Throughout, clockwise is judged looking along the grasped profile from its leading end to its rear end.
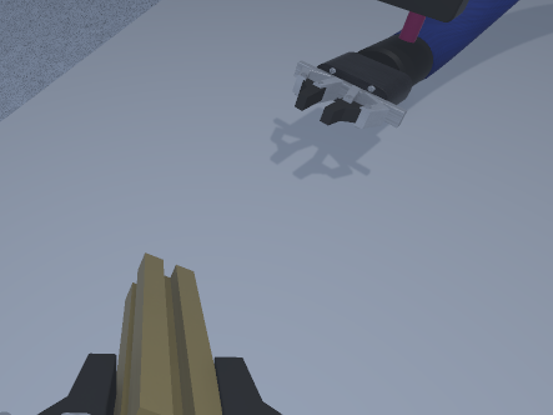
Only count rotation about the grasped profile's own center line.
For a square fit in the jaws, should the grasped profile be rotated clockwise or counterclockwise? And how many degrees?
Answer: 21.7° clockwise
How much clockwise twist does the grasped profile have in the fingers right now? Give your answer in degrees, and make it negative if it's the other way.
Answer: -21.7
